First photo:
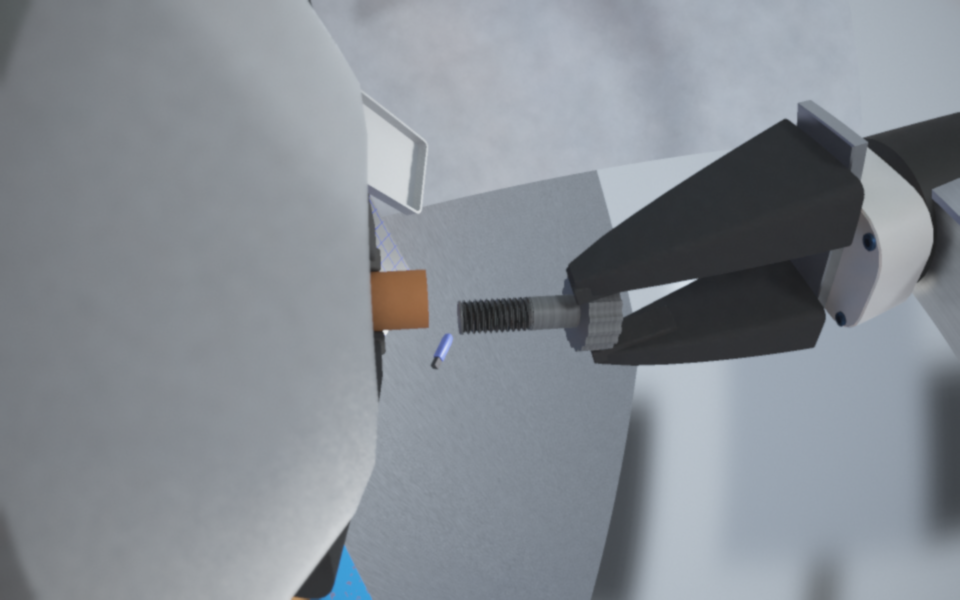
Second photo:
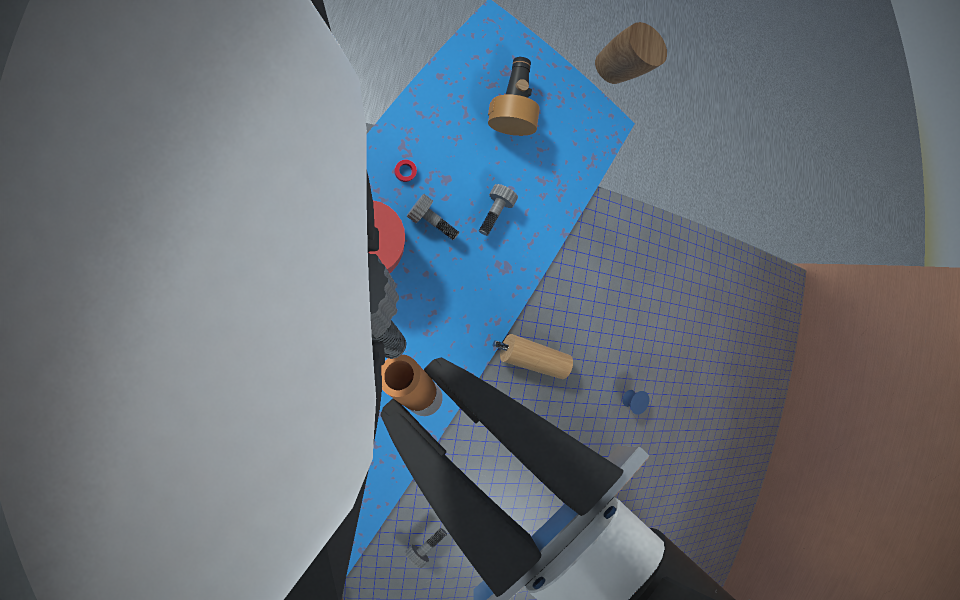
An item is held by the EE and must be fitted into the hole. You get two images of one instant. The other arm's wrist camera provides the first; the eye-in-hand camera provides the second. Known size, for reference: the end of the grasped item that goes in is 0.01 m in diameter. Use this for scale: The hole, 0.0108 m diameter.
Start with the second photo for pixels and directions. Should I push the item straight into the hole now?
No. Move the item 0.008 m down in the image. Then push it straight in.

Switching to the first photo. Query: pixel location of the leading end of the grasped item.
(458, 317)

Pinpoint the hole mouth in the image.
(426, 298)

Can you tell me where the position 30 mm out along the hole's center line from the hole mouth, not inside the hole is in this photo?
(537, 292)

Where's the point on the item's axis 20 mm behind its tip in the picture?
(528, 313)

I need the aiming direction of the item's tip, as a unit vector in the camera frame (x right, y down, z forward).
[-0.99, 0.05, -0.14]

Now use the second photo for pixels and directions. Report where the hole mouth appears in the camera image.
(398, 375)

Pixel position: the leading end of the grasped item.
(392, 345)

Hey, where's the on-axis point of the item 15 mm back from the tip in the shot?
(378, 329)

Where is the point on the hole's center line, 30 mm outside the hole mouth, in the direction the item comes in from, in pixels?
(367, 346)

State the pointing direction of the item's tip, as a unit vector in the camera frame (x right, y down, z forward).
[0.11, 0.41, 0.90]

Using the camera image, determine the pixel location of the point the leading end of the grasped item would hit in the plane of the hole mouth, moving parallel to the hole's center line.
(400, 353)

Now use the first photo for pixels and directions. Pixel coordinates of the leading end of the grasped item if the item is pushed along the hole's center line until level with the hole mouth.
(427, 319)
